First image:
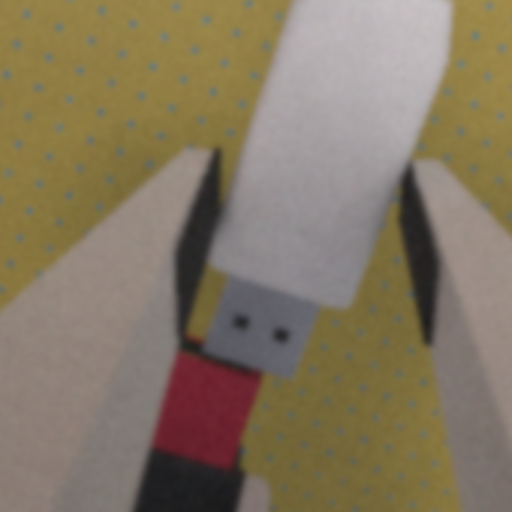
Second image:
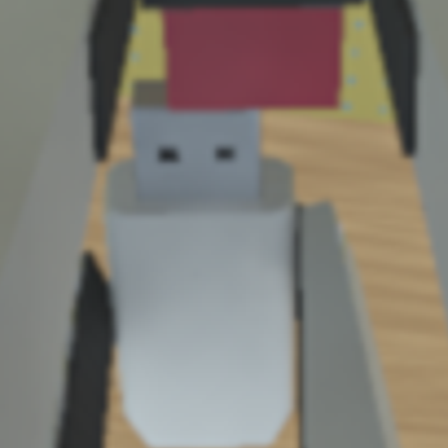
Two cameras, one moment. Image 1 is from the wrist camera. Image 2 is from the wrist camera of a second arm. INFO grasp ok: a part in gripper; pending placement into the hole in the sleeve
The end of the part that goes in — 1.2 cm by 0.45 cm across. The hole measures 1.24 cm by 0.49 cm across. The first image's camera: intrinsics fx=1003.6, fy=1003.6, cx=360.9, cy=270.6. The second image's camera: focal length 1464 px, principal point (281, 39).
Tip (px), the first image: (248, 359)
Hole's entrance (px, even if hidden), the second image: (254, 78)
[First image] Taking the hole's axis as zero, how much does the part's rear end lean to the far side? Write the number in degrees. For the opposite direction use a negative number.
-4
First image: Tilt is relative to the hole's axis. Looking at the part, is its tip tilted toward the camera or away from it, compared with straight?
away
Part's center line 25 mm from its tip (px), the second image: (203, 273)
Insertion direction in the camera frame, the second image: [0.00, -0.72, -0.69]
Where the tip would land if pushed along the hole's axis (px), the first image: (245, 366)
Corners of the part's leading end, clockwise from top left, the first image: (205, 337), (293, 365), (292, 381), (201, 353)
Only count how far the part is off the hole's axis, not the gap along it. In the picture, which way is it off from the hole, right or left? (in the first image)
right
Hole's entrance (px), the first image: (205, 351)
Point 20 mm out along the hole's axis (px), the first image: (254, 208)
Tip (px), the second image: (195, 93)
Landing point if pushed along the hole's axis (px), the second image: (194, 85)
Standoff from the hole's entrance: 1.0 mm
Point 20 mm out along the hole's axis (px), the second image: (256, 216)
